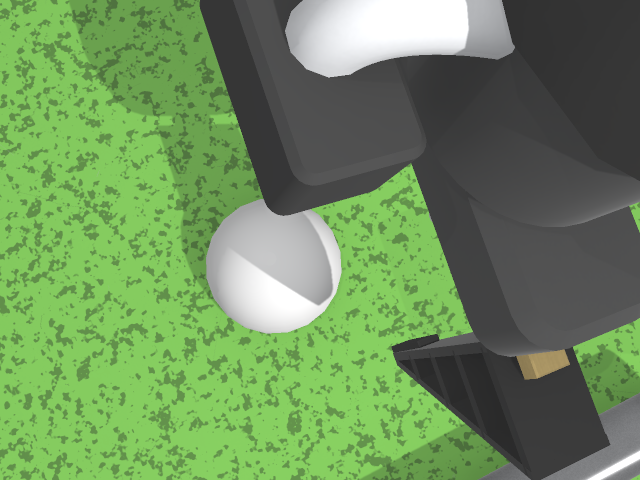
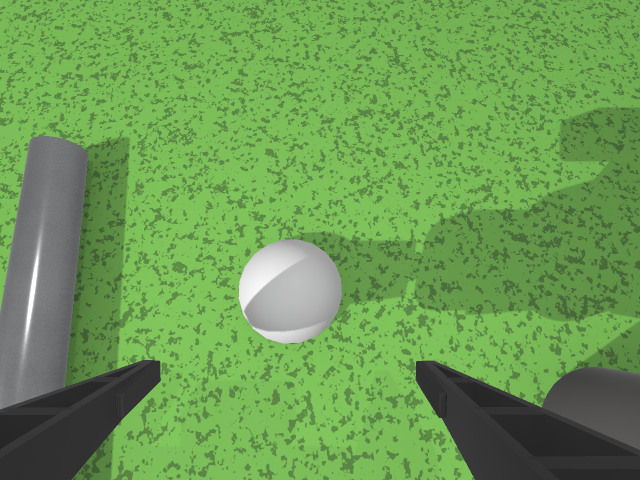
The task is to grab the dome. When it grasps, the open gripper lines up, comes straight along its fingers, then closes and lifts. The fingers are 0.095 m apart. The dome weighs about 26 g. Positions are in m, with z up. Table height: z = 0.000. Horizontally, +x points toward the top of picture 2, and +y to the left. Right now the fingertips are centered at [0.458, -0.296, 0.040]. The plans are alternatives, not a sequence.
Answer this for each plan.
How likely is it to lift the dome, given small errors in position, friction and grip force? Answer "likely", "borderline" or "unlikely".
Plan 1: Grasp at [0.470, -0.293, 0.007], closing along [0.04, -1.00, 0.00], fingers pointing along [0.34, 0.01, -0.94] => unlikely
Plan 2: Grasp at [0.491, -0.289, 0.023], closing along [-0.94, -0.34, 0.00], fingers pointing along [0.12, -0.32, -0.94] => unlikely
